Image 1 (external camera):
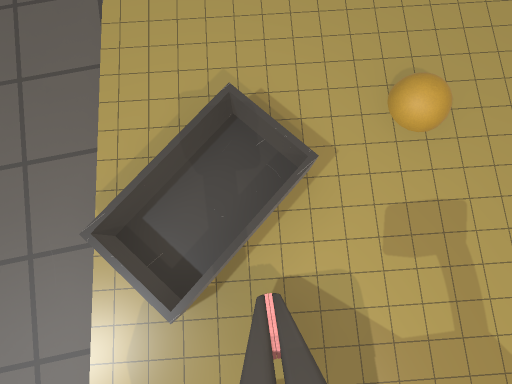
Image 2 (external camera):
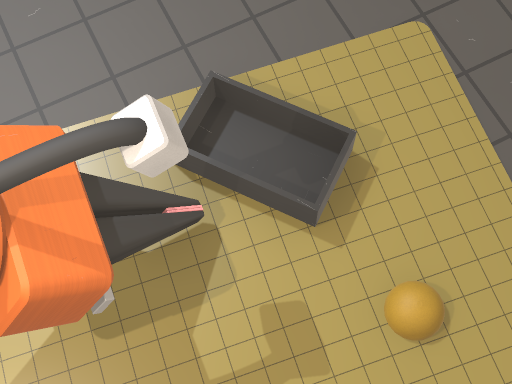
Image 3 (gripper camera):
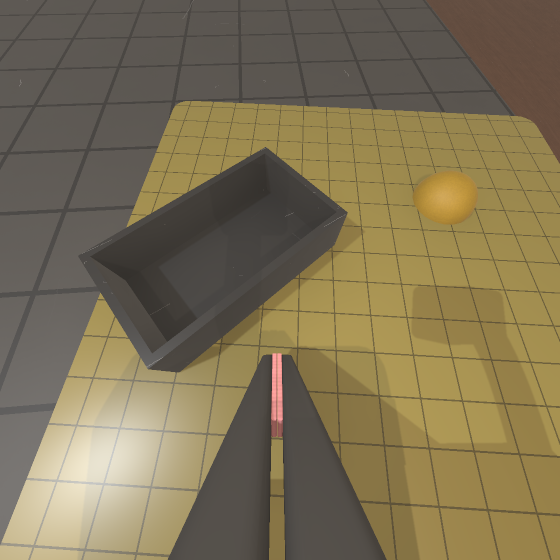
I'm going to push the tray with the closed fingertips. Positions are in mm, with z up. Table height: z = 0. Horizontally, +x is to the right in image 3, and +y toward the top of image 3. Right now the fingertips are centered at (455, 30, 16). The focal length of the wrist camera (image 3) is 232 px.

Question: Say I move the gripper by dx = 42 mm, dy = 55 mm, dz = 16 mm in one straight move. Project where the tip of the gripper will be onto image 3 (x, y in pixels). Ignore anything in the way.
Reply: (366, 235)

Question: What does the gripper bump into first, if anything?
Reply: Nothing

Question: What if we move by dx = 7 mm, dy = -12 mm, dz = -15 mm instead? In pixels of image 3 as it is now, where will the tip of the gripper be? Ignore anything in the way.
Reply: (291, 390)

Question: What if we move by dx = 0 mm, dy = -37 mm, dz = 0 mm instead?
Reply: (276, 465)

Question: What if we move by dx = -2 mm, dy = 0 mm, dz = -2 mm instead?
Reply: (273, 361)

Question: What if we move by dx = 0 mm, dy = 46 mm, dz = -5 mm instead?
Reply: (277, 270)
